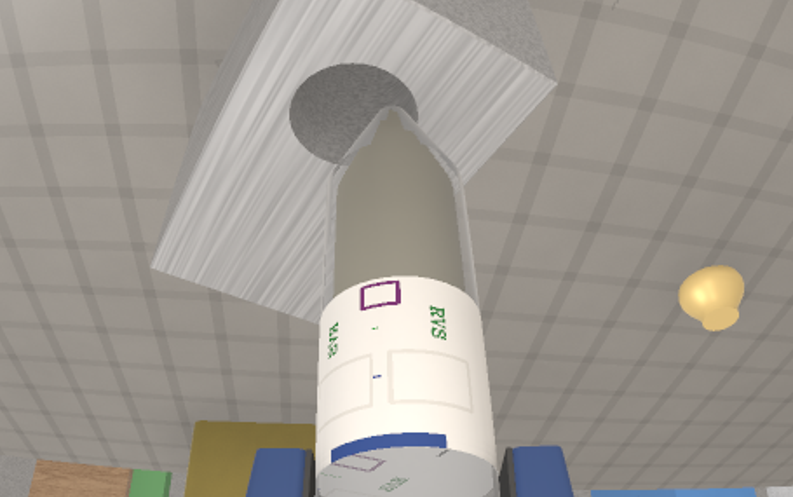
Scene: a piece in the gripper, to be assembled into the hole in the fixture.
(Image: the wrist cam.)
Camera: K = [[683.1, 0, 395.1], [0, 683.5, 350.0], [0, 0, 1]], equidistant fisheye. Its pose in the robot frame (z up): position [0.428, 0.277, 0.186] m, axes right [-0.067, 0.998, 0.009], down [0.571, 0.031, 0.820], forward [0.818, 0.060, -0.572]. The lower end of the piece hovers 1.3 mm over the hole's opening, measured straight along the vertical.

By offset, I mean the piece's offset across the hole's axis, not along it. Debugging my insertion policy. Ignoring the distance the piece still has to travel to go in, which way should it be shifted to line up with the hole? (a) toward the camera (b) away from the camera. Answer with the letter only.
b
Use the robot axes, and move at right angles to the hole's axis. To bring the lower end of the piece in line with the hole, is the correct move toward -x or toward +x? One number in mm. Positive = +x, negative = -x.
+1.3
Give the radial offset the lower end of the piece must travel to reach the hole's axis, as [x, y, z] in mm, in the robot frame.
[1.3, -7.2, 0.0]
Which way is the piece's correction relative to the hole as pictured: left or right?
Left
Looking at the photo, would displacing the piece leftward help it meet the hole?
Yes
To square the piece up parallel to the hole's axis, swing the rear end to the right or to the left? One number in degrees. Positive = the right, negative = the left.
-1
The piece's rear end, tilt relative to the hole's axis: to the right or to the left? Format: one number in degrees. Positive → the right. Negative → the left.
+1
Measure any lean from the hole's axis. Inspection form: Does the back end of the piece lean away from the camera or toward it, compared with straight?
The back end leans 2° away from the camera.
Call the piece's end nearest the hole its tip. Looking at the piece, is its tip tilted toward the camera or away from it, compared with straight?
toward
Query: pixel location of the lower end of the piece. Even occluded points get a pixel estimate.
[392, 117]
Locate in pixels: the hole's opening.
[353, 117]
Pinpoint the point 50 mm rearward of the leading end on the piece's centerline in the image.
[401, 341]
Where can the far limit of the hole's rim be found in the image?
[353, 166]
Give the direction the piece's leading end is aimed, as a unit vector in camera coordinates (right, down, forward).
[-0.03, -0.84, 0.54]
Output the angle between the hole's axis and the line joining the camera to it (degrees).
36 degrees
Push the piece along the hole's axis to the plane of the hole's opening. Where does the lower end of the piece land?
[392, 113]
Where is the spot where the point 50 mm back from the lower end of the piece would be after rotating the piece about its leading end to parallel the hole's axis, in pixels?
[393, 333]
